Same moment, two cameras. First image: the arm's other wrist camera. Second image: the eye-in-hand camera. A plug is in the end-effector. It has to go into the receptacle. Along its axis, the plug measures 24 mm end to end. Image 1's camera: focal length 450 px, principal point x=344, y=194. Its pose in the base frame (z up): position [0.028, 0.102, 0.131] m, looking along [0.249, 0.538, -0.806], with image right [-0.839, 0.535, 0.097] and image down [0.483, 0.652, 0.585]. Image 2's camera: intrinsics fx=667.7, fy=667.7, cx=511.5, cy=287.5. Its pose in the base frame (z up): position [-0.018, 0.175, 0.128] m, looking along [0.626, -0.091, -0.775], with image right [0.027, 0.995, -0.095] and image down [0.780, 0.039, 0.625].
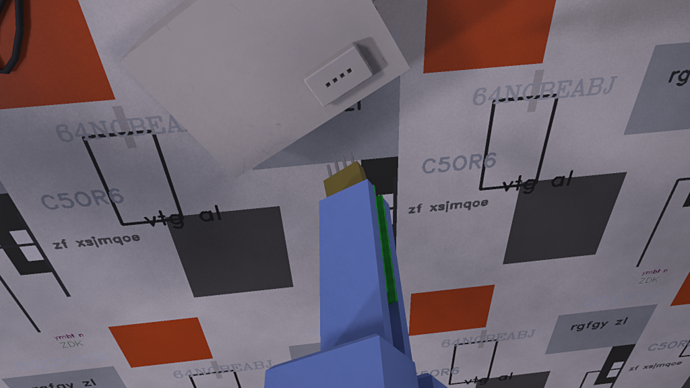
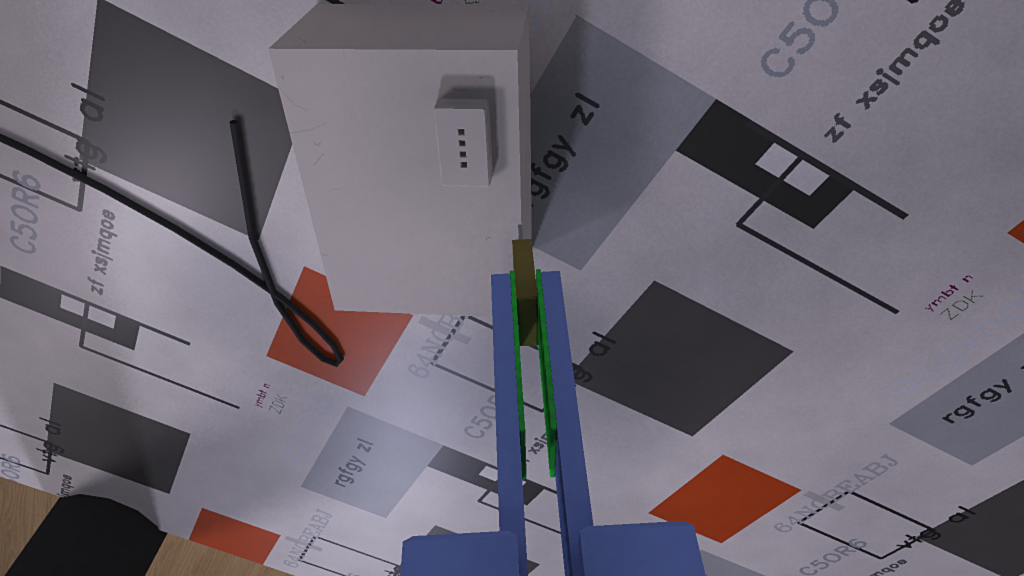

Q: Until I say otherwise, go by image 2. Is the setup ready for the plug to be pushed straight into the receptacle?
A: No. Tilt the plug's tail end 8 deg left, pivoting on its tip. Shift the plug 15.7 mm left and 7.1 mm toward the camera. Then slide it straight in.
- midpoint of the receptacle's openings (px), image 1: x=339, y=78
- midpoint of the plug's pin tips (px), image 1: x=339, y=158
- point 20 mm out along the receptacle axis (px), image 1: x=345, y=106
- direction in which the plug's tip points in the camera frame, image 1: [-0.17, -0.67, 0.73]
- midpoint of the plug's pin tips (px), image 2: x=520, y=242
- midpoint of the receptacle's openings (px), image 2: x=462, y=148
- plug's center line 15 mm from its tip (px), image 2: x=524, y=289
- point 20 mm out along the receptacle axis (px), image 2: x=446, y=198
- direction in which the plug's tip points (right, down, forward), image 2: [-0.04, -0.62, 0.78]
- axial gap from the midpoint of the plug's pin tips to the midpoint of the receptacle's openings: 18.3 mm
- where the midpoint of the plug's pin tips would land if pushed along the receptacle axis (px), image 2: x=527, y=194
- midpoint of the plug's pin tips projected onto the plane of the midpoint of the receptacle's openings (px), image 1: x=334, y=129

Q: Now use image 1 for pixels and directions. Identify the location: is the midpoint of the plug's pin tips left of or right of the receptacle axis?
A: left

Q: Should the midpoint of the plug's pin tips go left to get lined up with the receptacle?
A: no

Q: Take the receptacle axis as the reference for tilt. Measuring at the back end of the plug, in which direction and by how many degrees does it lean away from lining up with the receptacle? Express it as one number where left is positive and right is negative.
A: -3°
